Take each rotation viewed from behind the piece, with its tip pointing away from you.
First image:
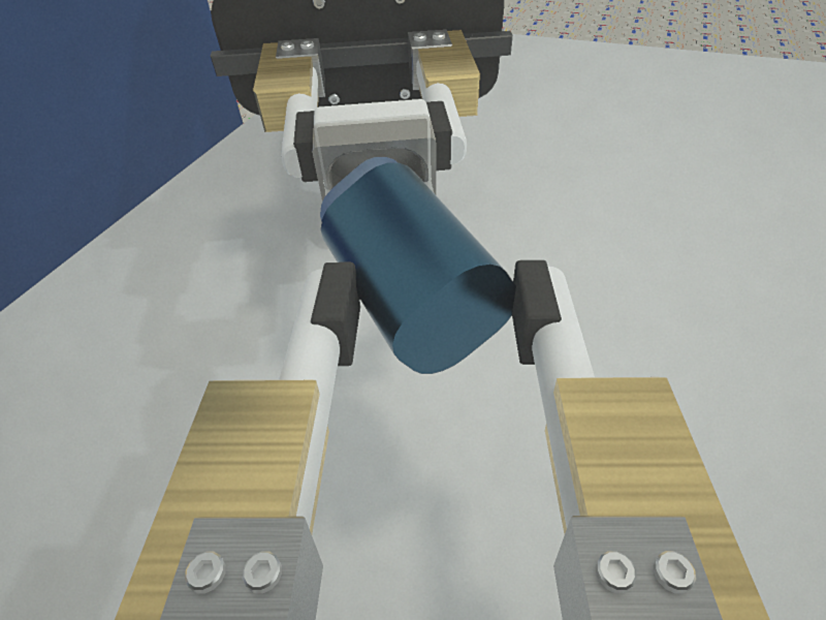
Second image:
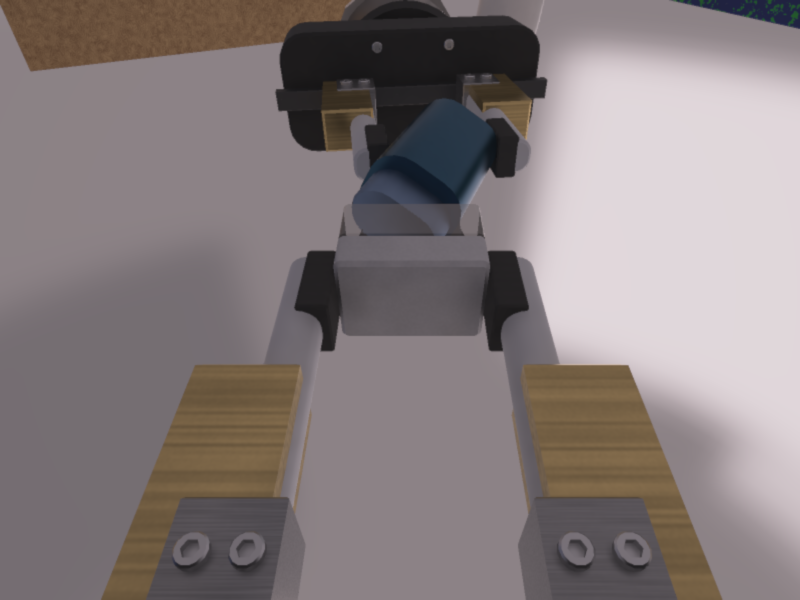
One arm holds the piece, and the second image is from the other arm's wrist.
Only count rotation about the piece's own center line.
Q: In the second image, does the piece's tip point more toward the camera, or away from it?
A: toward
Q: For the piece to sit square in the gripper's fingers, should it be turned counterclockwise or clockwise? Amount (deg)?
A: clockwise, 28°
